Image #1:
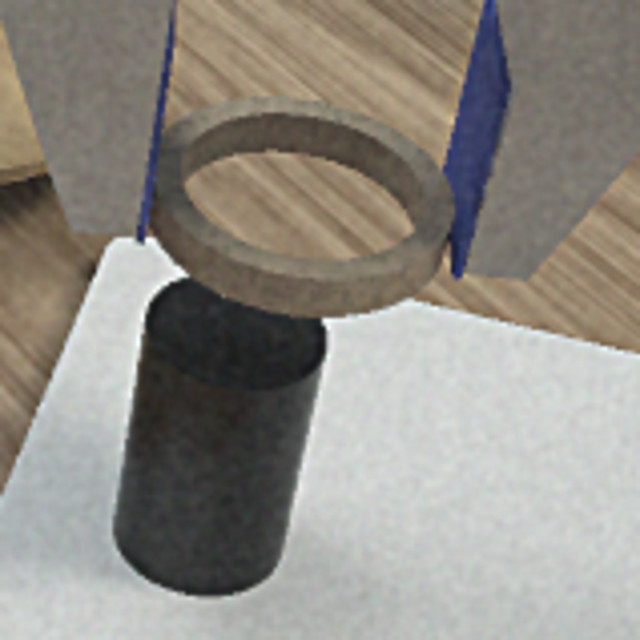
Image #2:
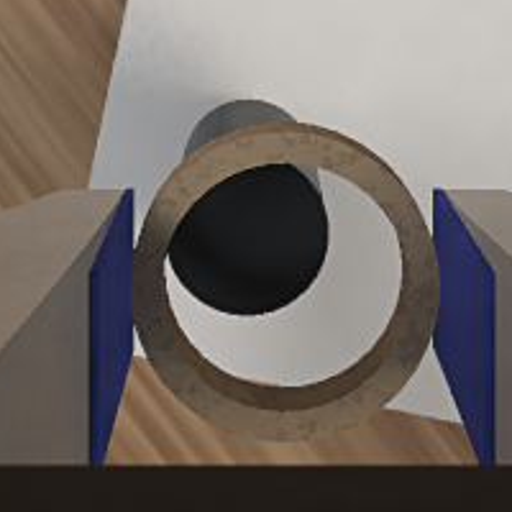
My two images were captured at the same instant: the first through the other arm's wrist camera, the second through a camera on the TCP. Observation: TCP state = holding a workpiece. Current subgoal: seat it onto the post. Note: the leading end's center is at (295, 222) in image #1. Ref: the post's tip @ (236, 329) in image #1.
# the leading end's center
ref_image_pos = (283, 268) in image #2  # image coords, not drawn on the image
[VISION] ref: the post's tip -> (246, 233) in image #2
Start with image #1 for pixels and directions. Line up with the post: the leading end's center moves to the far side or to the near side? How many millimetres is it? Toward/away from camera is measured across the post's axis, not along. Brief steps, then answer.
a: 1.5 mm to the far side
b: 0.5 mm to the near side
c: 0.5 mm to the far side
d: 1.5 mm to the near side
Image #1: leading end at (295, 222), post at (236, 329)
Image #2: leading end at (283, 268), post at (246, 233)
Let g be the gap along the axis, d the offset away from image #1's camera, and s the offset to the right in image #1
s ≈ 3.8 mm
In image #1 it looks 11.8 mm out along the axis: 0.78 g + 0.63 d - 0.01 s = 11.8
In image #2 it looks 3.4 mm out along the axis: 0.32 g - 0.94 d + 0.1 s = 3.4
Solving: g = 13.9 mm, d = 1.5 mm
=> d
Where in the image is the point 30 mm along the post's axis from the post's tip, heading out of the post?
(281, 93)
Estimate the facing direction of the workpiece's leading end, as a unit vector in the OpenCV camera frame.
[-0.12, 0.79, 0.61]
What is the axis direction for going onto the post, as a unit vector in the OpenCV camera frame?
[-0.12, 0.79, 0.61]
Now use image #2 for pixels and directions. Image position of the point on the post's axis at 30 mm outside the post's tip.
(243, 348)
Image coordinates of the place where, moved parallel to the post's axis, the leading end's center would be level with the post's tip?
(280, 224)
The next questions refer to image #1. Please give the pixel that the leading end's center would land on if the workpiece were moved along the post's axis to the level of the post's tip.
(274, 327)
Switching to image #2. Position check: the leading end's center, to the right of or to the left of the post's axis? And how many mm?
Right, 4.0 mm
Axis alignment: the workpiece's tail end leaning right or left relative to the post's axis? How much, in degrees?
0°
